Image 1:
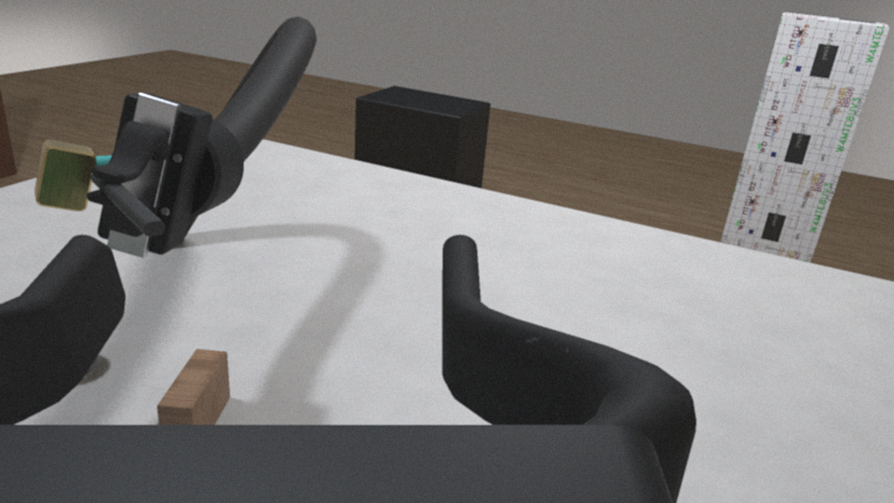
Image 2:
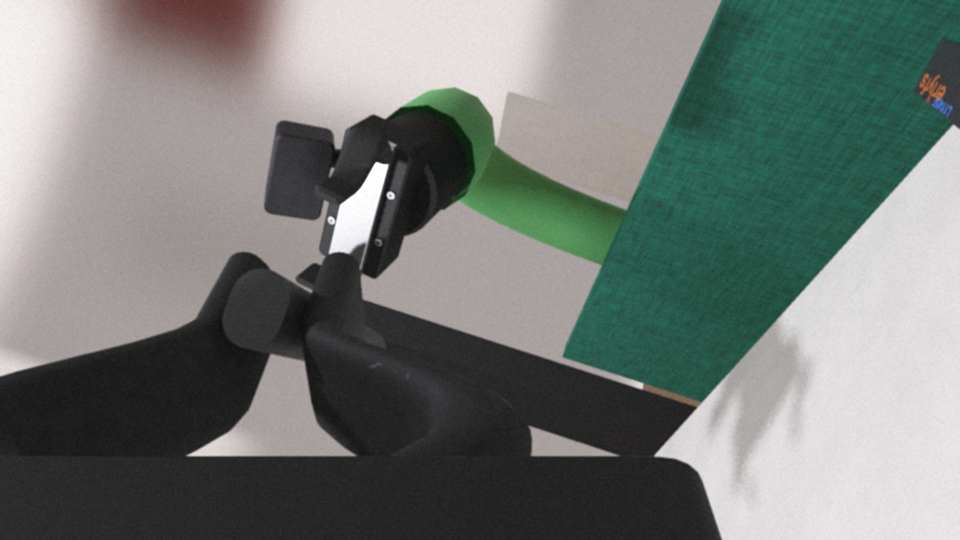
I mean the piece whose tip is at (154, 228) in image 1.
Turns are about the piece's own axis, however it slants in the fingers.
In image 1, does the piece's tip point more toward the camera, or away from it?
Toward
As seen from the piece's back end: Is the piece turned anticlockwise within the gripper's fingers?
No
